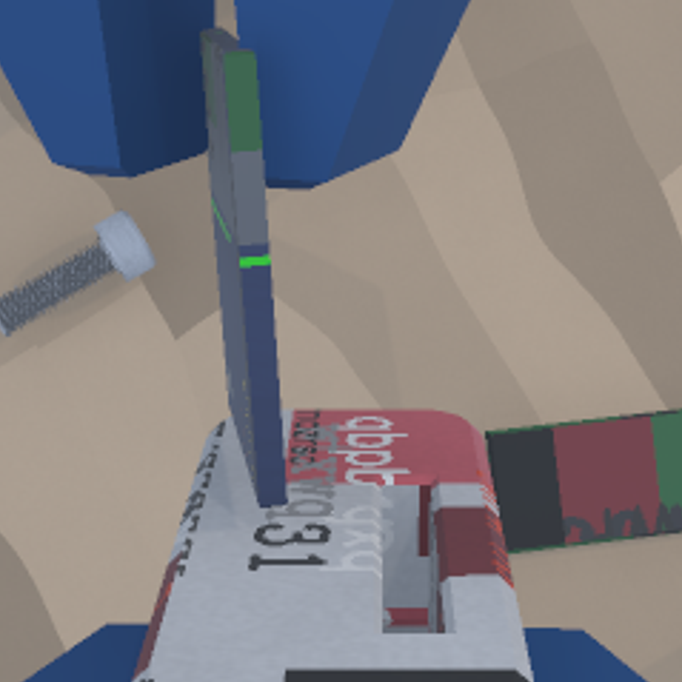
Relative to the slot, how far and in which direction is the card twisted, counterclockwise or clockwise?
It's twisted 10° counterclockwise.
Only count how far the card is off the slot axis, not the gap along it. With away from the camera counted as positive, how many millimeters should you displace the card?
-13.7 mm
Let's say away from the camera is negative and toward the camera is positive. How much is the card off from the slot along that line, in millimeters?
-13.7 mm
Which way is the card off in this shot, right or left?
It's off to the left.
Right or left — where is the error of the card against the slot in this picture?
Left
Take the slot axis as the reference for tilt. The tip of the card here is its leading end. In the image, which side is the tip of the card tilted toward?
Right
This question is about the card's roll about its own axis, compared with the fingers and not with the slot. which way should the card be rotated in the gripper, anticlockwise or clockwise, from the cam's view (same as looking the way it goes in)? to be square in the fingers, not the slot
clockwise
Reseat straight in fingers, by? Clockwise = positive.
+32°
